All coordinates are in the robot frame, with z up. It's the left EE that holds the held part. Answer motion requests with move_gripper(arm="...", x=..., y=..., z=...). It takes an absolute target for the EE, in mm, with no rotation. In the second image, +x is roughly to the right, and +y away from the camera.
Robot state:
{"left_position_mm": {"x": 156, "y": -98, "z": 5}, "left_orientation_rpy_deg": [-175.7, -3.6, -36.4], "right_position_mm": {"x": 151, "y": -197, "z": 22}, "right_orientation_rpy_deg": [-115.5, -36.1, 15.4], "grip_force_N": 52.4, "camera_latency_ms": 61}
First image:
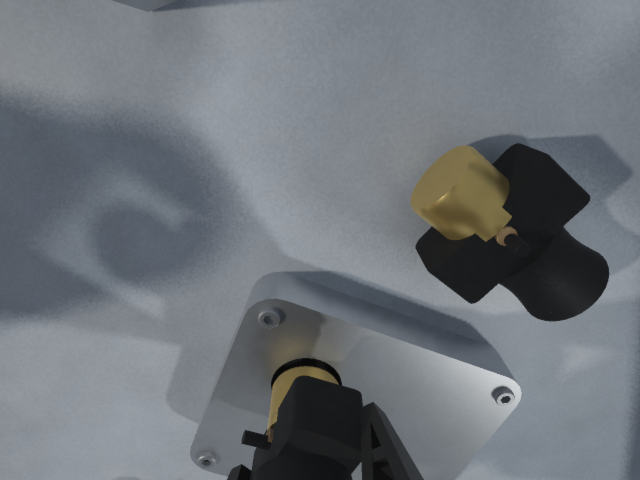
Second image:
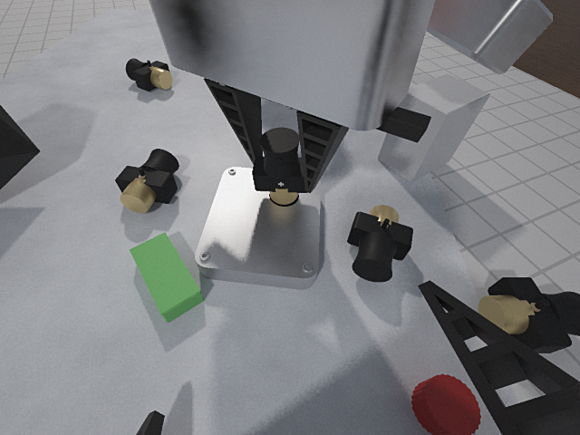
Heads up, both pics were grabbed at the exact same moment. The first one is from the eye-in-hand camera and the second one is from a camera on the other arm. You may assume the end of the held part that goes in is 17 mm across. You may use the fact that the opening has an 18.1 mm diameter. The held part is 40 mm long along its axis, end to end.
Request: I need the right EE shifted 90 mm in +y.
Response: move_gripper(arm="right", x=151, y=-107, z=22)
